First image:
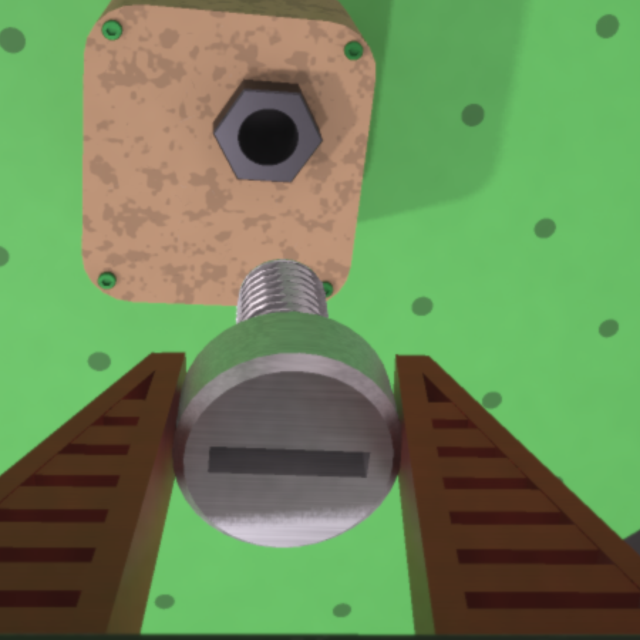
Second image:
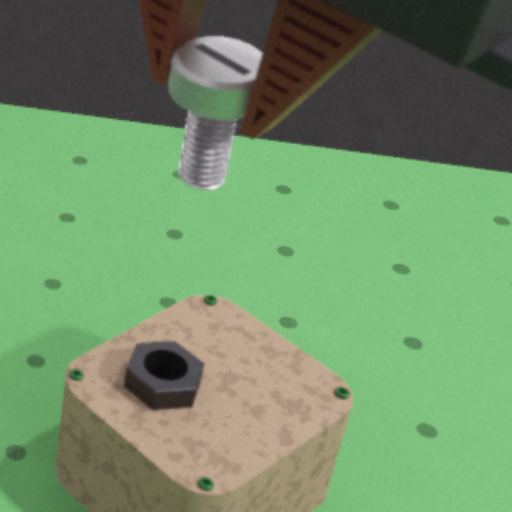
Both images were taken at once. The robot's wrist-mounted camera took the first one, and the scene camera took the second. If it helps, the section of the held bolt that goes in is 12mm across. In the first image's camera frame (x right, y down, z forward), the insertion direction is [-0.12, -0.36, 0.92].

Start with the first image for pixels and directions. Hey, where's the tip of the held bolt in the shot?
(281, 296)
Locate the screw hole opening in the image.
(268, 137)
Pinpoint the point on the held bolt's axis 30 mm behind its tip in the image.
(288, 430)
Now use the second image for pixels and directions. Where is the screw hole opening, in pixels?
(165, 364)
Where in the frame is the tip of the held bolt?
(201, 176)
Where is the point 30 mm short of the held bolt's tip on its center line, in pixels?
(219, 77)
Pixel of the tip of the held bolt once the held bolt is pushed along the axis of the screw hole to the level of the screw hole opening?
(168, 366)
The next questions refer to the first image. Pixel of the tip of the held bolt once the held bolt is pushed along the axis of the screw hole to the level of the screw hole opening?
(264, 138)
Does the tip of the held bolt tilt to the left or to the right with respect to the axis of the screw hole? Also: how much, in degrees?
Right, 1.5°
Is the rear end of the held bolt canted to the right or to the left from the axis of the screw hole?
Left
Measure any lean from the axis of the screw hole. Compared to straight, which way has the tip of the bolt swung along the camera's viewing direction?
Away from the camera
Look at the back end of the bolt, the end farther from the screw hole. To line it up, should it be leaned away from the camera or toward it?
Away
